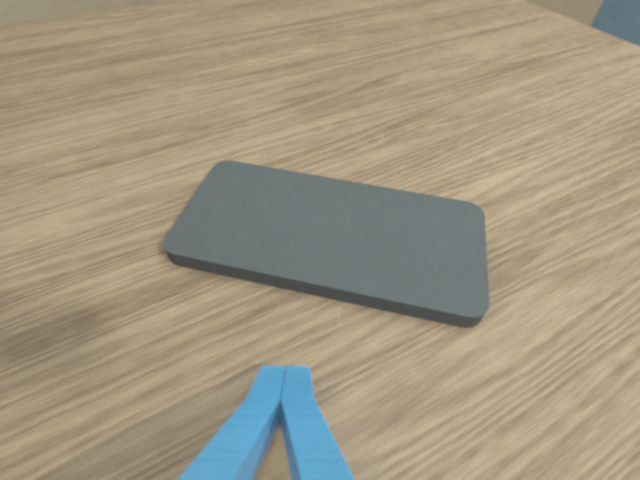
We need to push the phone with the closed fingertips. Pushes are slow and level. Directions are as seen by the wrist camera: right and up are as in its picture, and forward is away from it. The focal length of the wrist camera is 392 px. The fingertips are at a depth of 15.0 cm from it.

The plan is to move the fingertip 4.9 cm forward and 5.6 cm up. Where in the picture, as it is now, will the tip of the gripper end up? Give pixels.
(294, 233)

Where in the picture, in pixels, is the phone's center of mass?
(330, 231)

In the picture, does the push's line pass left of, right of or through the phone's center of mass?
Left of it

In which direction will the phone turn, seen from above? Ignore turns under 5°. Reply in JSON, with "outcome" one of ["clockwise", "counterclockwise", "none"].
{"outcome": "clockwise"}
